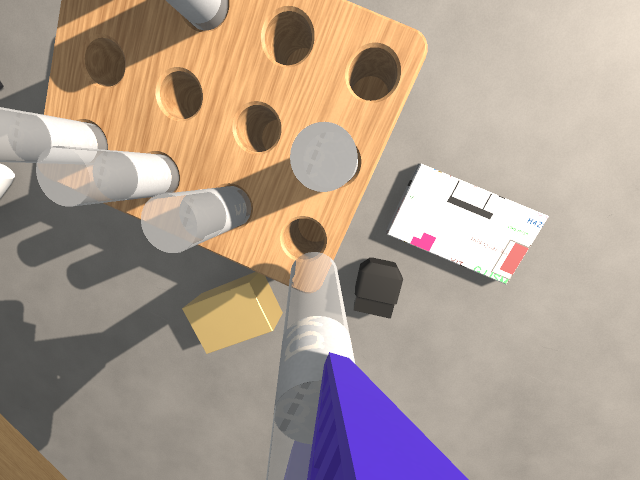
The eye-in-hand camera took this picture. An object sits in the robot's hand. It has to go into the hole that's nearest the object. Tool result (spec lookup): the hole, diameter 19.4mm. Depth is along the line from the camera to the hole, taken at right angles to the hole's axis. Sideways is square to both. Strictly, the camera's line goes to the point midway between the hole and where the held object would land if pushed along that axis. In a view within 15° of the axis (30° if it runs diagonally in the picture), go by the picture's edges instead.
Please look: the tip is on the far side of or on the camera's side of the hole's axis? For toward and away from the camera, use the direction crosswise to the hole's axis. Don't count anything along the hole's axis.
far side
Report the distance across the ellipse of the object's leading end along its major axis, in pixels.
42
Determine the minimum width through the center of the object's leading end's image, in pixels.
37
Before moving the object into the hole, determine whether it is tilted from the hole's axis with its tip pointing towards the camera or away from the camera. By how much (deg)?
3 deg towards
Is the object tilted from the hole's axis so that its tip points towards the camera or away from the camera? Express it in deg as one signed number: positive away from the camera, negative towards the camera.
-3
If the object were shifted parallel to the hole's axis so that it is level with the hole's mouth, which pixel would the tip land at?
(319, 259)
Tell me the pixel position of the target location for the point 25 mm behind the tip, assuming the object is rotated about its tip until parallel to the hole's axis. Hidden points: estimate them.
(302, 297)
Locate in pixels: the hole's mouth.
(303, 239)
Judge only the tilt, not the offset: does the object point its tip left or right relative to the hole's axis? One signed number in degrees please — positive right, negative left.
-13
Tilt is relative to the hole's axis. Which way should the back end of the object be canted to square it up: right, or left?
It should be canted left.
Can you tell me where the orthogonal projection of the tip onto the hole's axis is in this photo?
(295, 249)
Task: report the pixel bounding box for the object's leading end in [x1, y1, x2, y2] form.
[293, 253, 334, 290]
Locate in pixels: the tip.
(314, 272)
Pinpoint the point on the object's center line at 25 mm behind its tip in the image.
(315, 308)
